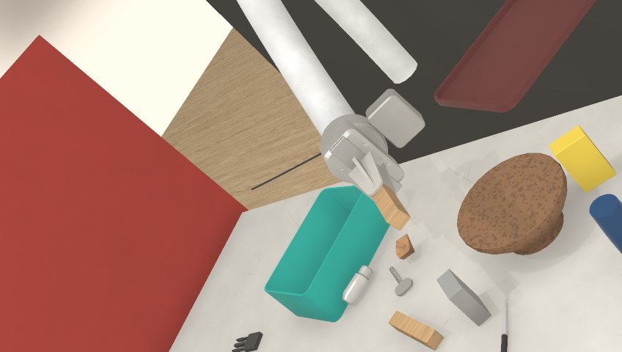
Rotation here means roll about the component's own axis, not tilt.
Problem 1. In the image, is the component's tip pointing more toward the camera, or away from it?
Toward
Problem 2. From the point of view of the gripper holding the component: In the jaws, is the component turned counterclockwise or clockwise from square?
Clockwise
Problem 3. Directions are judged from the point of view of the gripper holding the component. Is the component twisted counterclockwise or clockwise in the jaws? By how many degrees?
Clockwise, 6°
